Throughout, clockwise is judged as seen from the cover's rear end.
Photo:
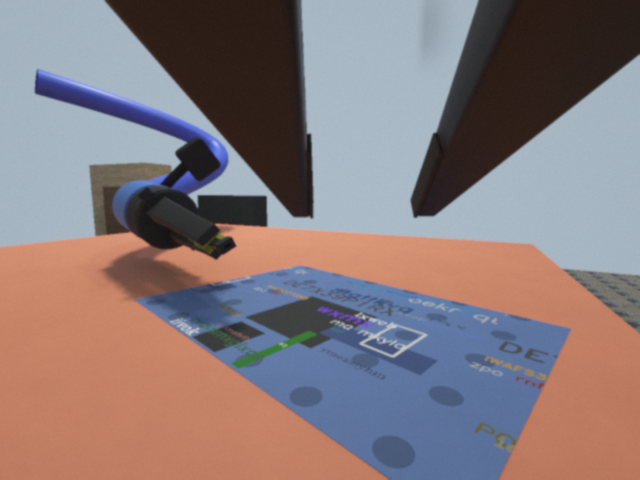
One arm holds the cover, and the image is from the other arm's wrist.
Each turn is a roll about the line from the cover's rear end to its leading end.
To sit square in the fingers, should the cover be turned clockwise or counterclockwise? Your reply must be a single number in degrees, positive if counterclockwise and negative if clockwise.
-15
